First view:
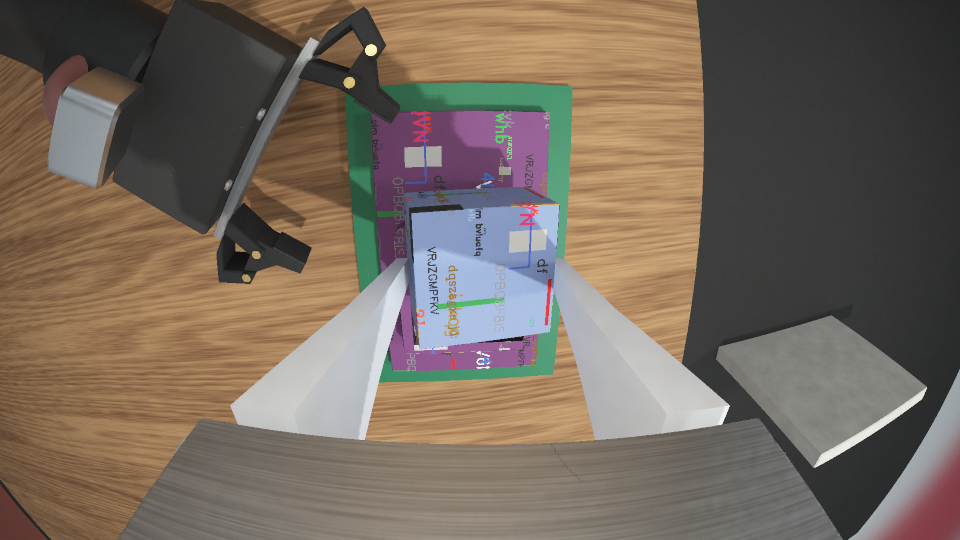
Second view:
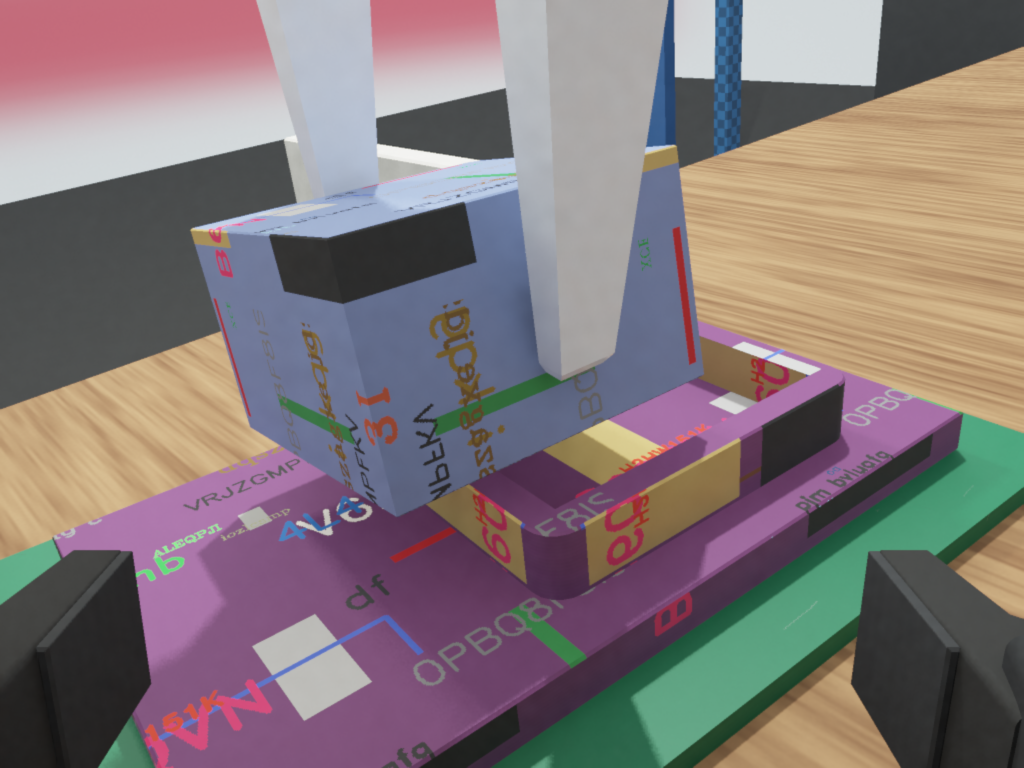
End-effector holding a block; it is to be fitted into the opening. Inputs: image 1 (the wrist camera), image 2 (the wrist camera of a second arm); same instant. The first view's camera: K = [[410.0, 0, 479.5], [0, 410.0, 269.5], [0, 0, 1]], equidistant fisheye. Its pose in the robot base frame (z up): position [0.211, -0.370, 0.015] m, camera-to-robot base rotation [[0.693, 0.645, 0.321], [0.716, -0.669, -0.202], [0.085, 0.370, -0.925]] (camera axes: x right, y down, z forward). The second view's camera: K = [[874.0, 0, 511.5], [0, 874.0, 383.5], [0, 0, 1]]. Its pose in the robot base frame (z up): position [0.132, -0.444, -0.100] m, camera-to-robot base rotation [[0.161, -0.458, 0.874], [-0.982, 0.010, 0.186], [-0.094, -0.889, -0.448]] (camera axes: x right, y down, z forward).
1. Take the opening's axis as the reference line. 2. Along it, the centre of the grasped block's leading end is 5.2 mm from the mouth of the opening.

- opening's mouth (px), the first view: (468, 293)
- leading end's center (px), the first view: (467, 248)
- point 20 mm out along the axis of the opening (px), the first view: (470, 311)
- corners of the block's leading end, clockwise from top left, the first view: (403, 192), (526, 186), (522, 296), (410, 309)
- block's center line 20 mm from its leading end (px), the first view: (477, 263)
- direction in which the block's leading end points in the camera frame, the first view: [-0.25, -0.37, 0.90]
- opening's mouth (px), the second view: (577, 379)
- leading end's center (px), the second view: (464, 403)
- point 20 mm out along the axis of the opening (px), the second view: (571, 281)
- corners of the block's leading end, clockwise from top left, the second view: (250, 428), (504, 334), (704, 375), (397, 518)
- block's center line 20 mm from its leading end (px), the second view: (440, 293)
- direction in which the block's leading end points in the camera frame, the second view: [0.18, 0.93, 0.32]
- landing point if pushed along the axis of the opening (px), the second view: (467, 429)
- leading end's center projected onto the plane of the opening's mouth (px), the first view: (466, 245)
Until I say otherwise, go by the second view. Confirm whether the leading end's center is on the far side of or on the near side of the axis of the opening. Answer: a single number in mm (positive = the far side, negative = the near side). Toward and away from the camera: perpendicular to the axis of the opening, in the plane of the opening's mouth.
-15.2
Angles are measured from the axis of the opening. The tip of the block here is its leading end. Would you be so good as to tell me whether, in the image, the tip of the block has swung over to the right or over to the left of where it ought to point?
It has swung 5° over to the right.
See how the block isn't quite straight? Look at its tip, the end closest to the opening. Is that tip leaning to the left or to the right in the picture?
Right
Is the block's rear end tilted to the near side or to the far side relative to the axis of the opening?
far side
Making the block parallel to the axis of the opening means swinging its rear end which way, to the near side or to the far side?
near side
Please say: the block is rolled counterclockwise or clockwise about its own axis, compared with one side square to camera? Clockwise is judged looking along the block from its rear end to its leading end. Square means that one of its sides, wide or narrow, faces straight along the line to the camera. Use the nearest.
counterclockwise
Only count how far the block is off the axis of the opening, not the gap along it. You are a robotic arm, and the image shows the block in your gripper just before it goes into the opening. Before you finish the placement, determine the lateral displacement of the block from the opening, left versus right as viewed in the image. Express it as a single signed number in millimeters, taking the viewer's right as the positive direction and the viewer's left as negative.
-21.2 mm
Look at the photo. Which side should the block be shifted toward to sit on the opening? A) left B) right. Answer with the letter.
B
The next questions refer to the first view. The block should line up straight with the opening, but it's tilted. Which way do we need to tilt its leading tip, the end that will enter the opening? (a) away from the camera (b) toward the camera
a
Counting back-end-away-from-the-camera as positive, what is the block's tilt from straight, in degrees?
2 degrees
